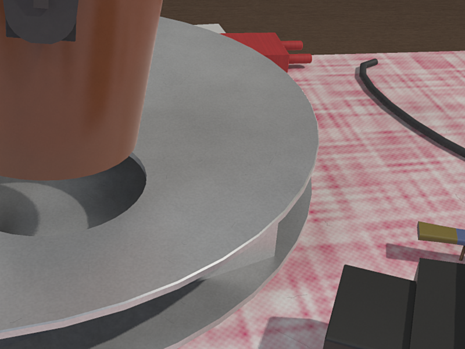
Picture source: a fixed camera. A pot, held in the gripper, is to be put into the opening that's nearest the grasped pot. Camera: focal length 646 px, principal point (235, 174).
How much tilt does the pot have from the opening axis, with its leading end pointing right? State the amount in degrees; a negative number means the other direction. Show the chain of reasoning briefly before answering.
Leading end at (44, 131)
20 mm back along its center line: (45, 68)
If it were straight, that would be at (37, 69)
The difference has a component of 7.5 px right
At about 3.72 px/mm, that's 7.5 / 3.72 = 2.0 mm
Its upper end leans asin(2.0 / 20) = 6° that way, so its leading end points left
=> -6
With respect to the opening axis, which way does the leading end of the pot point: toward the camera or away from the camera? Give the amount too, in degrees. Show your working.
If it were straight, the pot would be seen about 61° from end-on
It's seen about 62° from end-on
Its upper end leans 62 - 61 = 1° away from the camera, so its leading end points toward the camera
=> Toward, 1°
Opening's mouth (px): (54, 179)
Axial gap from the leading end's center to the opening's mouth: 17.2 mm
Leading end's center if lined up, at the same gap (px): (49, 130)
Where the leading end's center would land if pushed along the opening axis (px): (50, 180)
